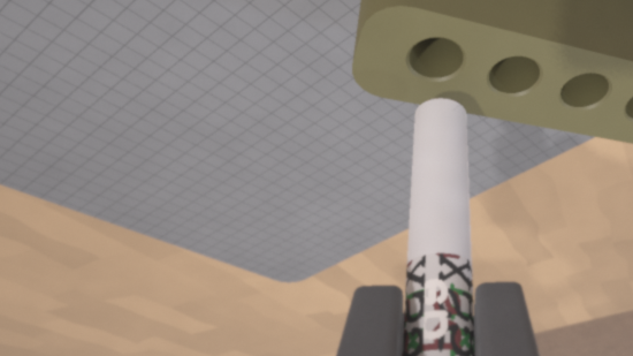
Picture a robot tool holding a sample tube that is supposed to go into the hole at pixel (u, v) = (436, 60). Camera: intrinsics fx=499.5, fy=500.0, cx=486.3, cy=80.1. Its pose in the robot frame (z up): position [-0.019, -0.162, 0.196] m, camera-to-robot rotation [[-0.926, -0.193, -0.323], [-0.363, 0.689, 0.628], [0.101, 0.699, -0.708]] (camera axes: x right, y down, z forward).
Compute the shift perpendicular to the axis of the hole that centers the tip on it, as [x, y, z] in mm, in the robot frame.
[4.4, -10.8, 0.0]

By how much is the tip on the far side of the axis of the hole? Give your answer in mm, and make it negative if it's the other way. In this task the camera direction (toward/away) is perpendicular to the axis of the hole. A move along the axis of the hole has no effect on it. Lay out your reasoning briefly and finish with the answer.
Tip at [440, 112], hole at [436, 60]
Gap along the axis ≈ 9.9 mm
Pushed straight in, it lands at [439, 88]
Its miss has a component of 28.4 px to the far side
Scale that way ≈ 2.44 px/mm
Offset = 28.4 / 2.44 = 11.6 mm
Answer: +11.6

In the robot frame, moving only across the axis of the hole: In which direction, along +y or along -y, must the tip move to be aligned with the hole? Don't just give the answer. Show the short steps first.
Move right ≈ -0.6 mm, along [-0.94, -0.33, 0.00]
Move to the far side ≈ -11.7 mm, along [-0.33, 0.94, 0.00]
y: -0.6 × -0.33 + -11.7 × 0.94 = -10.8 mm
Answer: -y

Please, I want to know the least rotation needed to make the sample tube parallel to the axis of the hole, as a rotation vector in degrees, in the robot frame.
[3, -2, 0]

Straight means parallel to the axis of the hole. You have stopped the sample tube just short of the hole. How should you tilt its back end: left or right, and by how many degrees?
Right, 3°

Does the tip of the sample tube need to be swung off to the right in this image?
No.

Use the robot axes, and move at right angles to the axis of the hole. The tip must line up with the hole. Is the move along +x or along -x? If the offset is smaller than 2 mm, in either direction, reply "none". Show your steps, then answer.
Move right ≈ -0.6 mm, along [-0.94, -0.33, 0.00]
Move to the far side ≈ -11.7 mm, along [-0.33, 0.94, 0.00]
x: -0.6 × -0.94 + -11.7 × -0.33 = 4.4 mm
Answer: +x

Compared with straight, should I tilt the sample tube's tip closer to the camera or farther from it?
Farther from the camera.

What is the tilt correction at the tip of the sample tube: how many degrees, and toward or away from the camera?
3° away from the camera
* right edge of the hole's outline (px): [463, 59]
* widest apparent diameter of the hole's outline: 55 px
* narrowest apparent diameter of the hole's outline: 40 px
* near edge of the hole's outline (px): [435, 39]
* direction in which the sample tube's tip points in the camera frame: [-0.06, -0.73, 0.68]
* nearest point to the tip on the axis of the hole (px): [437, 84]
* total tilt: 4°
